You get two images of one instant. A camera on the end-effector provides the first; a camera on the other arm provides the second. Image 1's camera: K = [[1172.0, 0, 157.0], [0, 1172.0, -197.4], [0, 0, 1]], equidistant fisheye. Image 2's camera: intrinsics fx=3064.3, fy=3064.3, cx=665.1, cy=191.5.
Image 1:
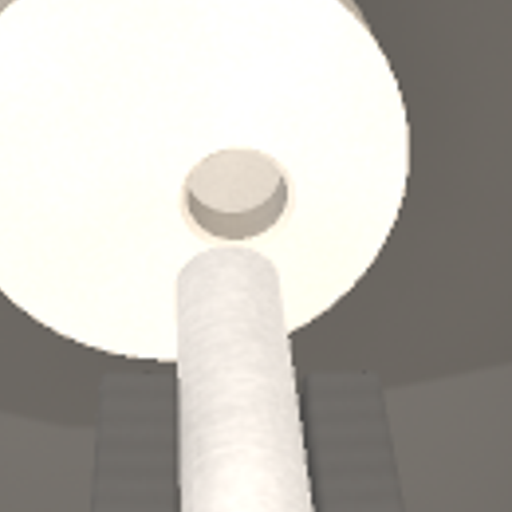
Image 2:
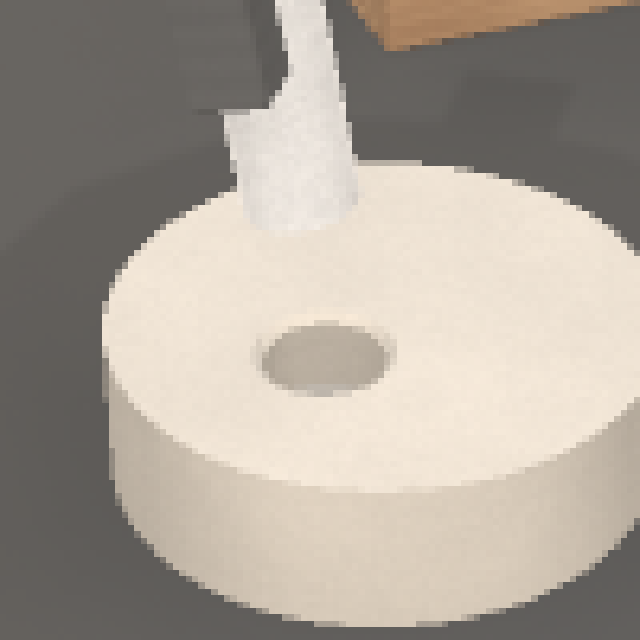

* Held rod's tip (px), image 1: [227, 285]
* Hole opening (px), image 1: [237, 200]
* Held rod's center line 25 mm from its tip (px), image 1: [243, 477]
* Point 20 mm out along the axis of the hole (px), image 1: [250, 295]
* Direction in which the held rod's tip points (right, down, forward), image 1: [0.00, -0.28, 0.96]
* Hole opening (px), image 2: [324, 352]
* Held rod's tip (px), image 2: [302, 201]
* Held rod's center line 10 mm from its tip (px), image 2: [281, 101]
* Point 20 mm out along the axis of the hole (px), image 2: [321, 160]
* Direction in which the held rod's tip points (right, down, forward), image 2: [0.11, 0.84, 0.53]
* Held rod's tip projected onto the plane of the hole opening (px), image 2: [305, 337]
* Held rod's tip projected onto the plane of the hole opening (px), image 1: [221, 218]

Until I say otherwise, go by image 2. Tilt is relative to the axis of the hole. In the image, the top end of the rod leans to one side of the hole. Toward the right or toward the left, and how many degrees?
Toward the left, 9°

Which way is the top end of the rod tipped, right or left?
It's tipped left.

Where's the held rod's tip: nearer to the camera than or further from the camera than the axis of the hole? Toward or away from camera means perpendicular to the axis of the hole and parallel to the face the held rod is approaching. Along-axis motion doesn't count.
Further

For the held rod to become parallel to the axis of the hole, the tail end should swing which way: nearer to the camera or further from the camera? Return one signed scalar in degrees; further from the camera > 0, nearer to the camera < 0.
-2

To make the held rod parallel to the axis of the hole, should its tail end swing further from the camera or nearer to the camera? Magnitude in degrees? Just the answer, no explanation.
Nearer, 2°
